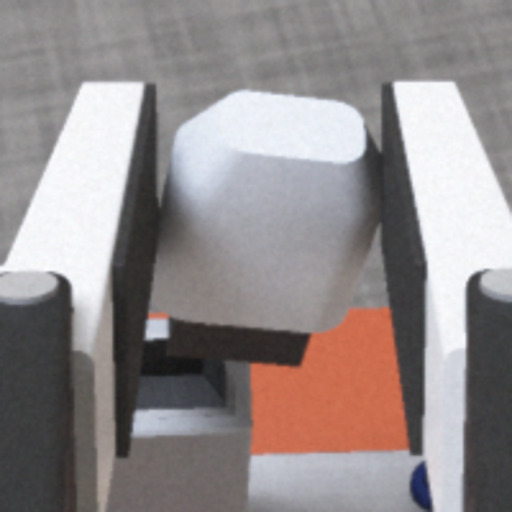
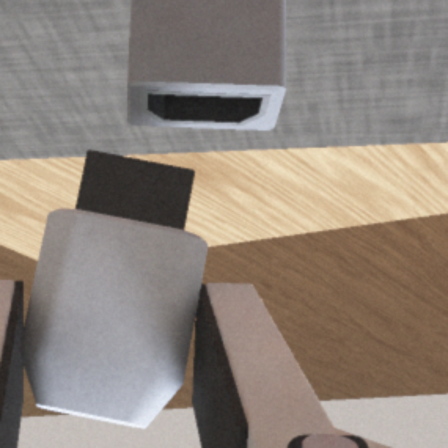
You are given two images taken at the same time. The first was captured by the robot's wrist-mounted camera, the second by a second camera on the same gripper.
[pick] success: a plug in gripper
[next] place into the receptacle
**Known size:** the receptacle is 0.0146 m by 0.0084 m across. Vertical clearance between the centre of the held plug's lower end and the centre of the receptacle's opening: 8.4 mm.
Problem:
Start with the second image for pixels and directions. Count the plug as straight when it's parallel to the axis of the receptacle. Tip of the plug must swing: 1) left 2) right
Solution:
1
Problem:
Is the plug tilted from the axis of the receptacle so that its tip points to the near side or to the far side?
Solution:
Near side
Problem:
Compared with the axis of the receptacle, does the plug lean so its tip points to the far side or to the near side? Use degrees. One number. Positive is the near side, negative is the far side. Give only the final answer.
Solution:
5.3
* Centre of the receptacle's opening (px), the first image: (157, 373)
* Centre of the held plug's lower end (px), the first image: (233, 331)
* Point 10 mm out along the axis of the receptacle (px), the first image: (156, 325)
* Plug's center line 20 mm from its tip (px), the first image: (268, 209)
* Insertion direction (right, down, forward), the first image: [-0.05, 0.69, 0.73]
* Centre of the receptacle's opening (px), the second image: (203, 108)
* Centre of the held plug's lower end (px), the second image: (140, 166)
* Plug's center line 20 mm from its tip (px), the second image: (110, 318)
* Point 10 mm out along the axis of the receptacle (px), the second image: (201, 180)
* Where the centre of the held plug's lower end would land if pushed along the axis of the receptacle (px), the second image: (142, 106)
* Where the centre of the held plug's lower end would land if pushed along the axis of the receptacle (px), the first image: (231, 372)
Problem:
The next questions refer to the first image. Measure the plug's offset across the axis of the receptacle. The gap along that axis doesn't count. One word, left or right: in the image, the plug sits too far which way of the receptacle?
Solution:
right
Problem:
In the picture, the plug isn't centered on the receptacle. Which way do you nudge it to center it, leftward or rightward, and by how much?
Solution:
Leftward, 7.9 mm
